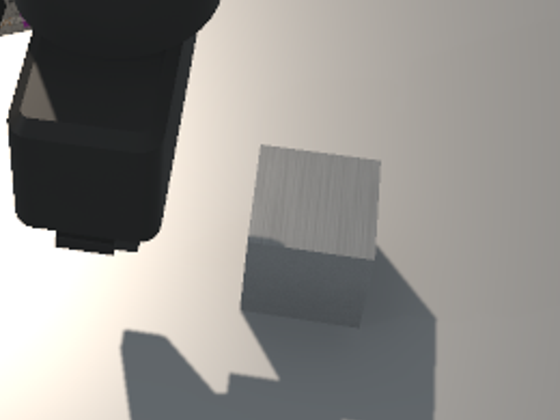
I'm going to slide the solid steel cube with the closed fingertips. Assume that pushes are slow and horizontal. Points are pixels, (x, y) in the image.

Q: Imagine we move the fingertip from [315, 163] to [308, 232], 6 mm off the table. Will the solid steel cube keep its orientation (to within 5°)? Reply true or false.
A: true

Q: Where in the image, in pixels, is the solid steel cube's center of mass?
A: [309, 236]

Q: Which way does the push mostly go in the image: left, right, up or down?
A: down
